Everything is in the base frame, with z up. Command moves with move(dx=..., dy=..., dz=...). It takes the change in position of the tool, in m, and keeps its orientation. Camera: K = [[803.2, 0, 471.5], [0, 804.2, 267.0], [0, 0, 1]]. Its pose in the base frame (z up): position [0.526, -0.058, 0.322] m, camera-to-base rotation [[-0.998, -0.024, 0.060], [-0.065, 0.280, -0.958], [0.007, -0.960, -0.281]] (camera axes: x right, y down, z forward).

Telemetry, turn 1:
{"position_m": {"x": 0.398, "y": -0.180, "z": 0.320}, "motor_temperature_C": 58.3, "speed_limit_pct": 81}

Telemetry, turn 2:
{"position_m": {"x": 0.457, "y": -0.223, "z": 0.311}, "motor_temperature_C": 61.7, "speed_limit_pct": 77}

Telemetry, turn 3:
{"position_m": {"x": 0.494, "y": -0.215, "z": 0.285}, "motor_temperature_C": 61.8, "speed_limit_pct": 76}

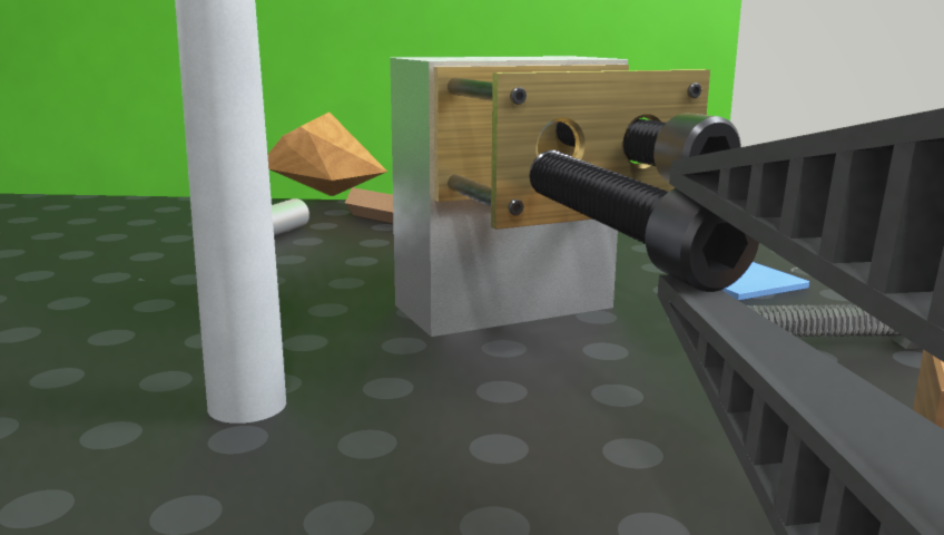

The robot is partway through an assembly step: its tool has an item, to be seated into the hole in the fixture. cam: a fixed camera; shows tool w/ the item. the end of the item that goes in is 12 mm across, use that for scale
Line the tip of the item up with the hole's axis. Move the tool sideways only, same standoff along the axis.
move(dx=-0.005, dy=-0.003, dz=0.006)
